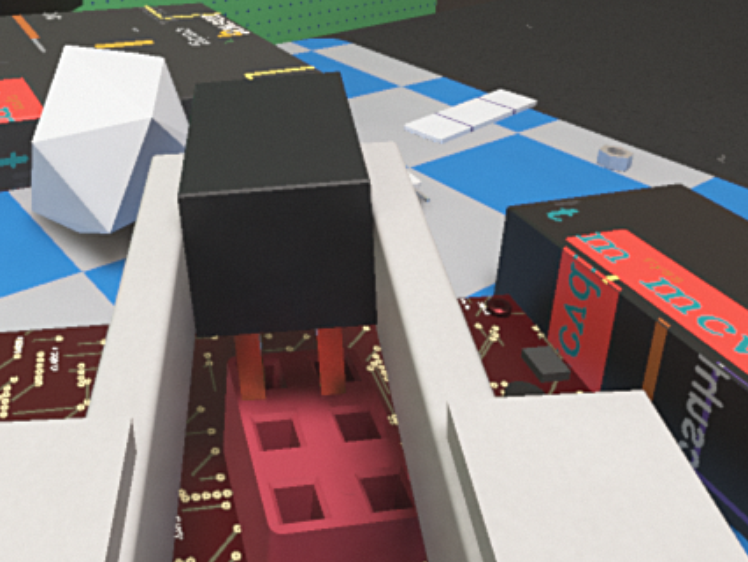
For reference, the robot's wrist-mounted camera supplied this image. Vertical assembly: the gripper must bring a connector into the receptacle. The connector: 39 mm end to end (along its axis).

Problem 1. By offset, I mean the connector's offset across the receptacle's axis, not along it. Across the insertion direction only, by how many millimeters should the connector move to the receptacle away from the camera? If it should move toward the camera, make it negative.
-18 mm

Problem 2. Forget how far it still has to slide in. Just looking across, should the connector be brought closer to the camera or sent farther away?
closer

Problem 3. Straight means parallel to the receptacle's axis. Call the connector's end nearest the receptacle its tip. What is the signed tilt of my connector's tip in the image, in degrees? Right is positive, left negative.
8°

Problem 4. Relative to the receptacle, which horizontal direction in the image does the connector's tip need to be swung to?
Left

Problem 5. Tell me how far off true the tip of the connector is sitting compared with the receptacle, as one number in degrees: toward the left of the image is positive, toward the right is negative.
-8°

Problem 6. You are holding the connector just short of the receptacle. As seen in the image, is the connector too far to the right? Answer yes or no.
No

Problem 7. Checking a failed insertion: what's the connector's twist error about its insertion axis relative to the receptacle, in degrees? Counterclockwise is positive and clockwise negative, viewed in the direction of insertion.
-11°

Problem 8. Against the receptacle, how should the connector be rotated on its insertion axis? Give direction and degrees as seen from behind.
Anticlockwise 11°

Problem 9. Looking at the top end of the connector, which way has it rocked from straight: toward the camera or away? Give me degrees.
Toward the camera, 5°
